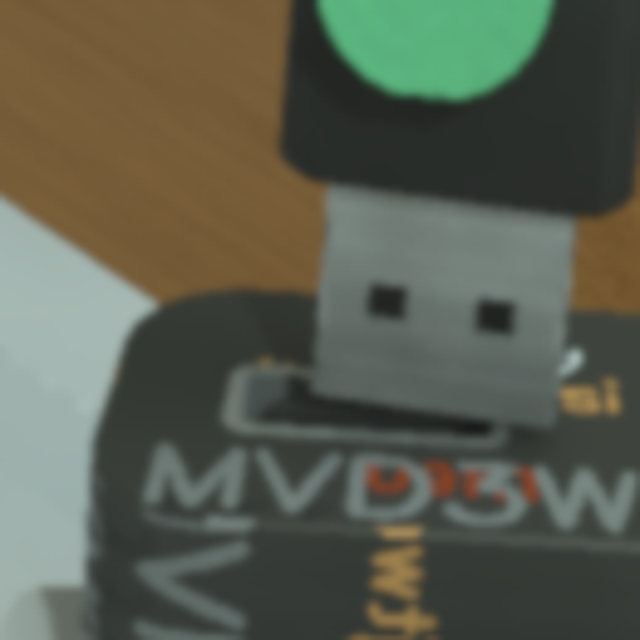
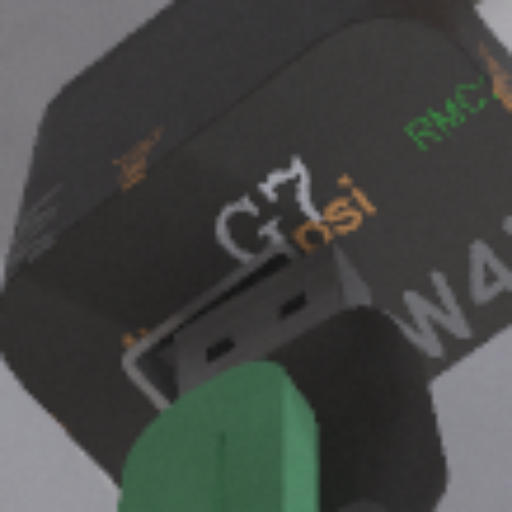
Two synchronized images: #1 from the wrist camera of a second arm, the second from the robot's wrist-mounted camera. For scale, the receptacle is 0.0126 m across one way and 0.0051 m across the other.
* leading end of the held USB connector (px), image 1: (437, 389)
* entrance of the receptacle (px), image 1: (367, 406)
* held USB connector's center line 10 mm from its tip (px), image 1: (454, 204)
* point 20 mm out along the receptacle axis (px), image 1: (393, 18)
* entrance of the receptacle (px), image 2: (230, 333)
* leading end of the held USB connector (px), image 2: (270, 310)
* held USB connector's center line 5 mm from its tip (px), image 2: (275, 348)
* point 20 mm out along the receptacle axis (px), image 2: (222, 486)
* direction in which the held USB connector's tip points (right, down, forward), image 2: [-0.07, -0.46, 0.88]
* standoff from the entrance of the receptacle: 1.1 mm
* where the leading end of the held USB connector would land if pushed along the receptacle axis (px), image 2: (271, 303)
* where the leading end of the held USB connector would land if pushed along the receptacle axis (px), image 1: (435, 409)
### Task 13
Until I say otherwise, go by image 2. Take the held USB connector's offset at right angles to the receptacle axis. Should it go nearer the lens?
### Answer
No
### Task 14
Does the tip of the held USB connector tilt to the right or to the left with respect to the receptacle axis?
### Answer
left
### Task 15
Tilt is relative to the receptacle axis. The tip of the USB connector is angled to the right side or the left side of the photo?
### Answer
It is angled to the left side.
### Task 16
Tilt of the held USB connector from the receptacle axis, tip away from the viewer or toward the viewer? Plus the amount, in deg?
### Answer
3° toward
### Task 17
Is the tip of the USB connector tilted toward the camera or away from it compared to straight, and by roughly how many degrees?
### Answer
Toward the camera, 3°
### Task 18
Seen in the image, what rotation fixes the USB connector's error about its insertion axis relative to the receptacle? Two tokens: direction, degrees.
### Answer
anticlockwise 6
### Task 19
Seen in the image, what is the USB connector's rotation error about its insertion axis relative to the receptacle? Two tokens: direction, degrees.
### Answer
clockwise 6
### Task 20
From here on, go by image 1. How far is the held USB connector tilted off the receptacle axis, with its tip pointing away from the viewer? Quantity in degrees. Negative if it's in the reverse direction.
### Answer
5
